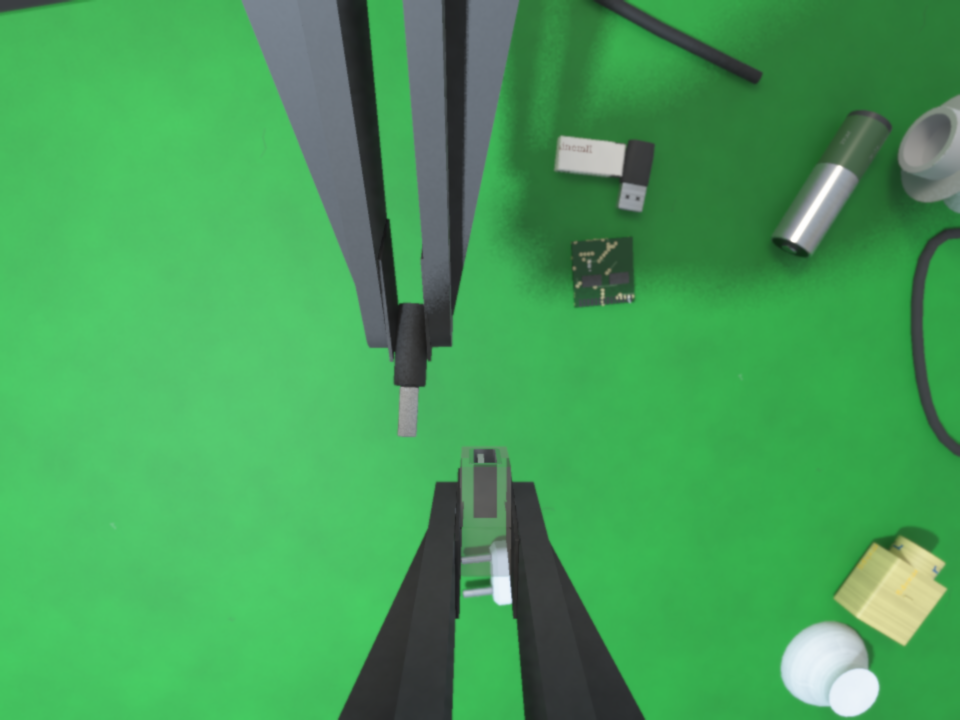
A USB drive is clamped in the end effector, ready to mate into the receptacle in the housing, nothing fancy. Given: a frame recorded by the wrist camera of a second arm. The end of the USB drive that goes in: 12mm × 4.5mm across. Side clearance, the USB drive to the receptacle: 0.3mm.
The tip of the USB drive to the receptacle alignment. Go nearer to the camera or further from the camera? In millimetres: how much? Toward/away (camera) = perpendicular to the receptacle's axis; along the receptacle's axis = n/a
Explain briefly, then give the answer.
Leading end at (407, 434), receptacle at (484, 455)
Gap along the axis ≈ 1.7 mm
Pushed straight in, it lands at (407, 441)
Its miss has a component of 15.5 px further from the camera
Scale that way ≈ 1.01 px/mm
Offset = 15.5 / 1.01 = 15.3 mm
So: nearer, 15.3 mm

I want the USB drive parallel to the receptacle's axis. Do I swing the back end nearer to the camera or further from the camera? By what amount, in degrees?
nearer, 6 degrees

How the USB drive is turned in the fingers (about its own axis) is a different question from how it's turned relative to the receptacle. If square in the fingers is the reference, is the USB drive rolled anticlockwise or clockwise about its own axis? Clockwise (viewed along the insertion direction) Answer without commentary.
anticlockwise

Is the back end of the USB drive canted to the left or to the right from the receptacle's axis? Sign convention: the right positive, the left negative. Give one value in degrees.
3

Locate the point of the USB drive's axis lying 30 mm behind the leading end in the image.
(413, 313)

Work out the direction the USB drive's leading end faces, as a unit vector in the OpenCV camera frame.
[-0.05, 1.00, -0.03]

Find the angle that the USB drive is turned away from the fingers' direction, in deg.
42 degrees

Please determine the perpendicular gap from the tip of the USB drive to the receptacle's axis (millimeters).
23.8 mm
